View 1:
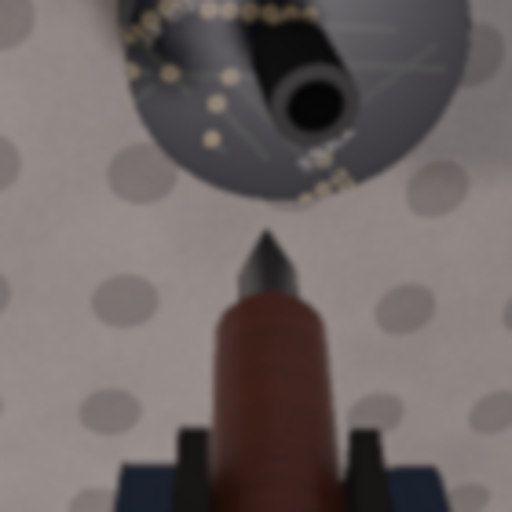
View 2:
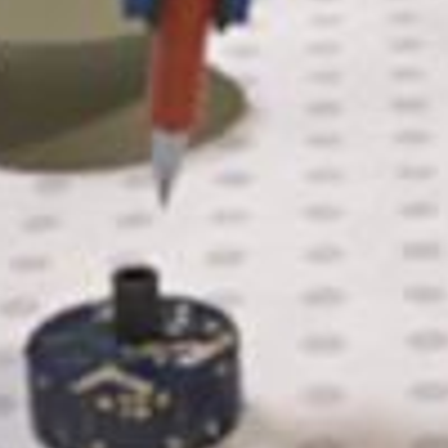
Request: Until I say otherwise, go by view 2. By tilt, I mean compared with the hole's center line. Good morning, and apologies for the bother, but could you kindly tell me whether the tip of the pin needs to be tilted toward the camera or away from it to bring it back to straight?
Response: Toward
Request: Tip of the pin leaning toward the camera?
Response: No
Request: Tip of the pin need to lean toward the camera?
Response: Yes
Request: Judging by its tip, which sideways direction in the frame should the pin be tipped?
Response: Right
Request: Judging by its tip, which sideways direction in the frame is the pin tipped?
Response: Left
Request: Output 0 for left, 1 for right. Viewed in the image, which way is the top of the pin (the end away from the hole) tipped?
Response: 1
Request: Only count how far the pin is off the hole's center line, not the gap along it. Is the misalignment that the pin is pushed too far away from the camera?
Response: Yes
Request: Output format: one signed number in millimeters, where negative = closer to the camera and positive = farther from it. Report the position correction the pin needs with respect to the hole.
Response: -10.4
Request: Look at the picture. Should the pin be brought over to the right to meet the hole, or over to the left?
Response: left
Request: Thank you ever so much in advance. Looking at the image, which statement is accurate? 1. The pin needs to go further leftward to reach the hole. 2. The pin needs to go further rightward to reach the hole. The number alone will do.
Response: 1
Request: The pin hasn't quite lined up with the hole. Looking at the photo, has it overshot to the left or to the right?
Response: It has overshot to the right.
